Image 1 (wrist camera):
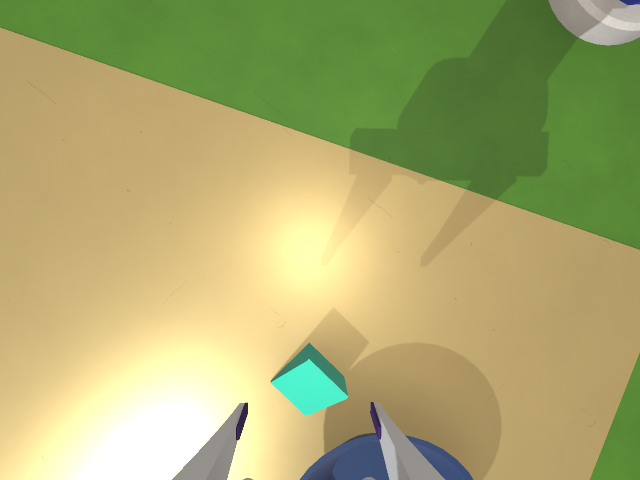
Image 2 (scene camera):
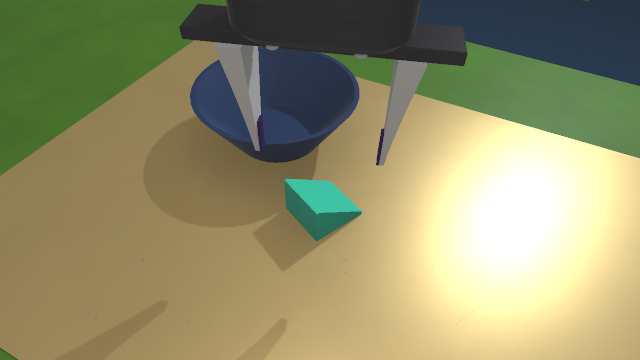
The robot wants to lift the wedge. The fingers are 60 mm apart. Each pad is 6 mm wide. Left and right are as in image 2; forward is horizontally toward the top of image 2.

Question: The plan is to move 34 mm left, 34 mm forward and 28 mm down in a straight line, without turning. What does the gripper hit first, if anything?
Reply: Nothing
